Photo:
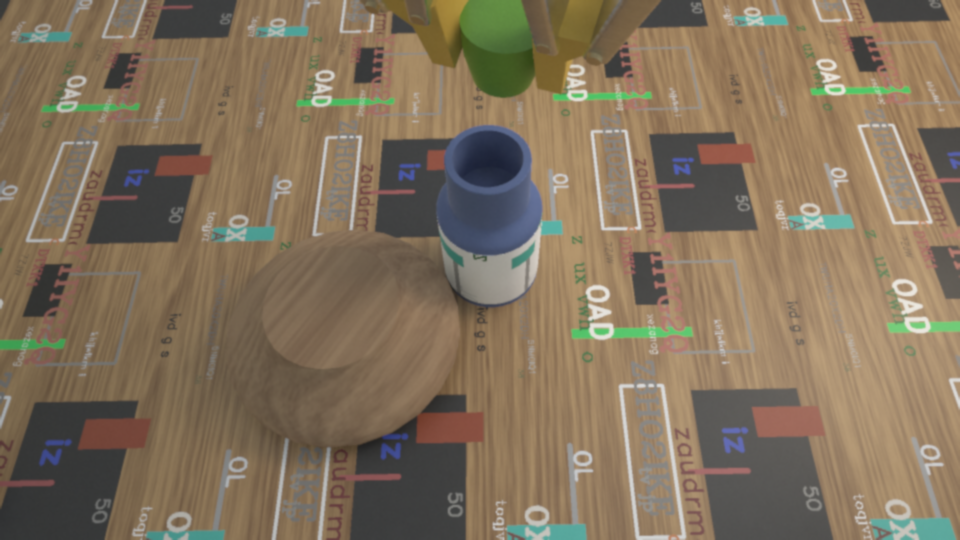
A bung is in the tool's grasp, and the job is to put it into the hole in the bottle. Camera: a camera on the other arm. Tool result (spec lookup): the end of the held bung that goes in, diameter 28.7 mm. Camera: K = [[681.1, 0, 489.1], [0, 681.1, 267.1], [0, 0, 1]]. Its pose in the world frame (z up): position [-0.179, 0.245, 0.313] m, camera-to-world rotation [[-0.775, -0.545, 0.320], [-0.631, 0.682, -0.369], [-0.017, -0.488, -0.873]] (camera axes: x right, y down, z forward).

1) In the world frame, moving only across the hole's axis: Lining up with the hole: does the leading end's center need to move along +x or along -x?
+x

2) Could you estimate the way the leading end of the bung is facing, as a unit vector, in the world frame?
[0.04, 0.01, -1.00]

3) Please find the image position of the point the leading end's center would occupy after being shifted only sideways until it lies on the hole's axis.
(485, 86)

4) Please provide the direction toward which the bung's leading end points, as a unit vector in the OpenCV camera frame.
[-0.02, 0.48, 0.88]

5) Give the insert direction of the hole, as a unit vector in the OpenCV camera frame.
[0.02, 0.49, 0.87]

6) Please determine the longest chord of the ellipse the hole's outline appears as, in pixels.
71 px

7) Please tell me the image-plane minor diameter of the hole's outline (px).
57 px

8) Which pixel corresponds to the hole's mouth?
(487, 158)

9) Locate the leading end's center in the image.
(502, 74)

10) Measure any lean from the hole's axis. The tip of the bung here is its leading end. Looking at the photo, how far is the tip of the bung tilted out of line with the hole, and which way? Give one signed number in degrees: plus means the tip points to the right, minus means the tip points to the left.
-2°

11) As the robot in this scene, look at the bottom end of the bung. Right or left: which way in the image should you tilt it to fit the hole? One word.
right

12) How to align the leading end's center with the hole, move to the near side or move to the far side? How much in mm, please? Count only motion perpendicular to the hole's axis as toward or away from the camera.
near side, 6 mm

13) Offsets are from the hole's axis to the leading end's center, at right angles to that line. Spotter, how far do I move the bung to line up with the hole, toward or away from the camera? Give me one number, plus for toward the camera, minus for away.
+6 mm

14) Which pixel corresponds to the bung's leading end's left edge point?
(472, 74)

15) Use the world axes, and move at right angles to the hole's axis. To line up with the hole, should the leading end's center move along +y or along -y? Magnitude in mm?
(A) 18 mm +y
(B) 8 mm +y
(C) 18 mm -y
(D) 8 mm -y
B

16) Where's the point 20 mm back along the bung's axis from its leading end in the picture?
(504, 31)

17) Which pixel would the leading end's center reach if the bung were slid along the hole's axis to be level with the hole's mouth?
(502, 146)

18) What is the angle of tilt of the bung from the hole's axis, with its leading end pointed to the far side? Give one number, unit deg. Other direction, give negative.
1
